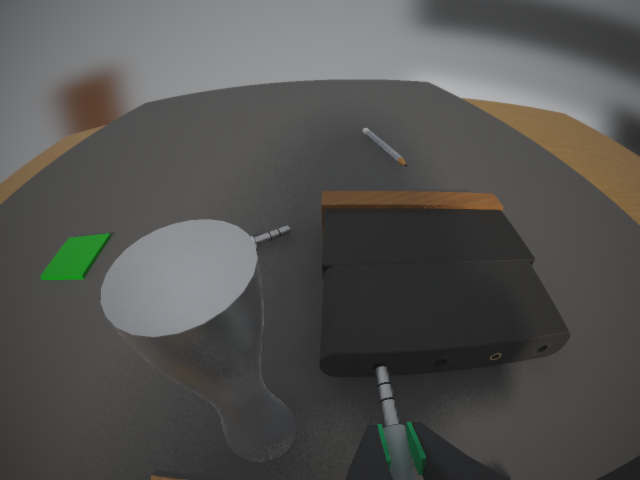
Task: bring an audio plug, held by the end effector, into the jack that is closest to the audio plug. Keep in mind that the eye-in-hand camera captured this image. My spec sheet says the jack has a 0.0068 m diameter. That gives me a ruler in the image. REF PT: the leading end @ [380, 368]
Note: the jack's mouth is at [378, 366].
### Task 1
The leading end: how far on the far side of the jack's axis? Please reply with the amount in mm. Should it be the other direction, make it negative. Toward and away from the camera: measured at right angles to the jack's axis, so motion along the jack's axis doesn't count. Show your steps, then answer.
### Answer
Leading end at [380, 368], jack at [378, 366]
Gap along the axis ≈ 2.9 mm
Pushed straight in, it lands at [380, 362]
Its miss has a component of 3.9 px towards the camera
Scale that way ≈ 1.05 px/mm
Offset = 3.9 / 1.05 = 3.7 mm
So: -3.7

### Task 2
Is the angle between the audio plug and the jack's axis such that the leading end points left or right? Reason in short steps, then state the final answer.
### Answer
Leading end at [380, 368]
50 mm back along its center line: [401, 474]
If it were straight, that would be at [389, 476]
The difference has a component of 12.1 px right
At about 2.67 px/mm, that's 12.1 / 2.67 = 4.5 mm
Its tail end leans asin(4.5 / 50) = 5° that way, so its leading end points left
So: Left

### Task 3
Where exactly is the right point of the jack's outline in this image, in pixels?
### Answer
[385, 366]

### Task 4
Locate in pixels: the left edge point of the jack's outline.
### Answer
[371, 367]

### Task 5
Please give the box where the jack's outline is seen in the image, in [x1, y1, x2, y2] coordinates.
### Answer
[371, 363, 385, 370]

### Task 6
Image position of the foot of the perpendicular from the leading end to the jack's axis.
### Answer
[378, 372]
